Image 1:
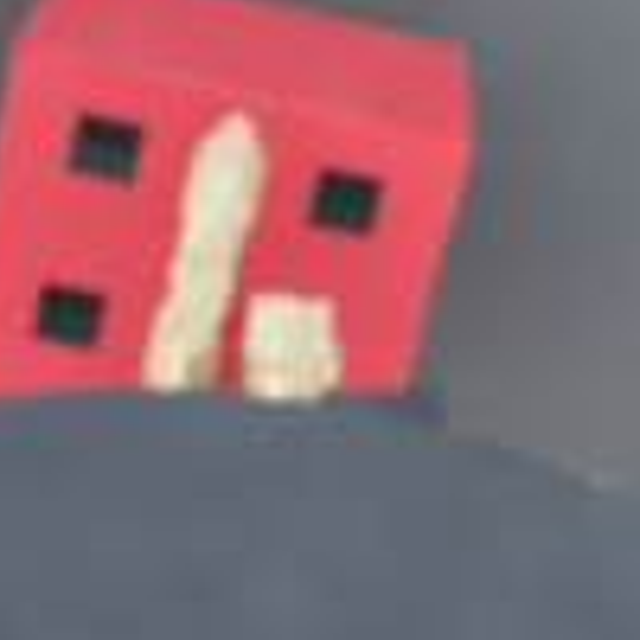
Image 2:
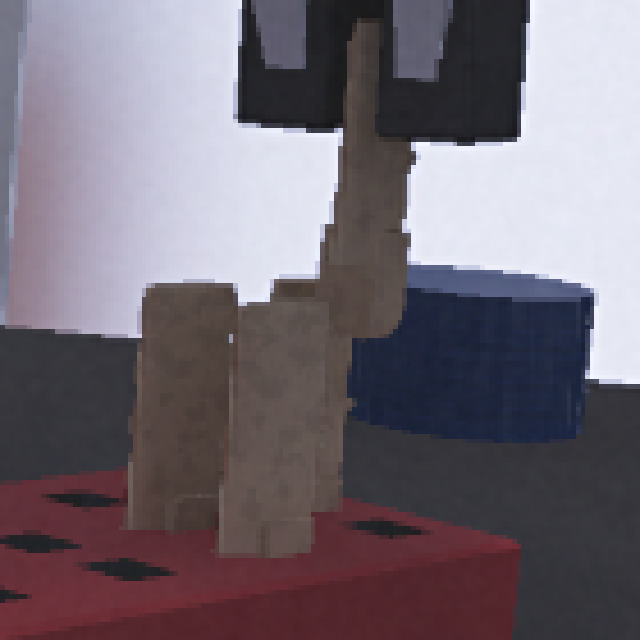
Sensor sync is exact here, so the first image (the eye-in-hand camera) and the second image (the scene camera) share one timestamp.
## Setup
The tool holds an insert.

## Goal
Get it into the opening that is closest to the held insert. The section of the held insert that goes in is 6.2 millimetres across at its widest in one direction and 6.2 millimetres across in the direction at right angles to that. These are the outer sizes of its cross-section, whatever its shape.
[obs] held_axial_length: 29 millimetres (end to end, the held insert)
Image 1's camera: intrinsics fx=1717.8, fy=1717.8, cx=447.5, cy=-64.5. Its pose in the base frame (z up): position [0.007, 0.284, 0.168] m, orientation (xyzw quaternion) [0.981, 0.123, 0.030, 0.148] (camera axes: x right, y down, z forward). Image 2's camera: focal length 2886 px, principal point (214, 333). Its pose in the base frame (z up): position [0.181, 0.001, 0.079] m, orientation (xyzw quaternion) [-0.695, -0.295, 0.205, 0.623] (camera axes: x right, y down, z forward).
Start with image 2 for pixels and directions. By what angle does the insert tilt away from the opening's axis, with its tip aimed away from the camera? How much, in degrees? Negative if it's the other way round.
0.5
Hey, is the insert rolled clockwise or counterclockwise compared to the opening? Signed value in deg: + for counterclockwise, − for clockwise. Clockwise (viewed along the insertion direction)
10.7
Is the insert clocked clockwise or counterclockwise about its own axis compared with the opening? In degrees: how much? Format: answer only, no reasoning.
10.7° counterclockwise
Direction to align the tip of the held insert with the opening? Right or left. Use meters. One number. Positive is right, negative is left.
0.0045
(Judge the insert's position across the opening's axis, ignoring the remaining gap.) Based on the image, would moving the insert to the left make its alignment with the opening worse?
Yes
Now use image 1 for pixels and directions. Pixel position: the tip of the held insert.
(290, 323)
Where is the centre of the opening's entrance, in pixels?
(345, 202)
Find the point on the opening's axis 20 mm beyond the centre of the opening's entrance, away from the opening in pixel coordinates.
(337, 311)
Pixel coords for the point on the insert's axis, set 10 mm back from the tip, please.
(285, 390)
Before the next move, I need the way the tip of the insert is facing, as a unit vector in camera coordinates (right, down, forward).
[-0.05, -0.30, 0.95]
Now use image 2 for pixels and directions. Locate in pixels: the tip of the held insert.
(355, 333)
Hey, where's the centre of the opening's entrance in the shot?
(385, 528)
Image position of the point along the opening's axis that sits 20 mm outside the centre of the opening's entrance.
(404, 319)
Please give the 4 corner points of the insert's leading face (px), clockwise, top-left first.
(322, 331), (346, 328), (388, 336), (365, 339)
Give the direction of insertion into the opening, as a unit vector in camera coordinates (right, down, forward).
[-0.08, 0.99, 0.14]
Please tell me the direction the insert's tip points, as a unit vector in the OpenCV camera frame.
[-0.11, 0.98, 0.15]
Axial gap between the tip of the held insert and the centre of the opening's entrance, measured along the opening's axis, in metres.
0.0182 m
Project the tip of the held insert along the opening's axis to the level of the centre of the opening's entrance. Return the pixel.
(338, 524)
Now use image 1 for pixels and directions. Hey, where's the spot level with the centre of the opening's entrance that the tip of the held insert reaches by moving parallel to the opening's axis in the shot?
(303, 222)
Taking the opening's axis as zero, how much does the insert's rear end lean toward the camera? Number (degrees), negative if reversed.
0.2
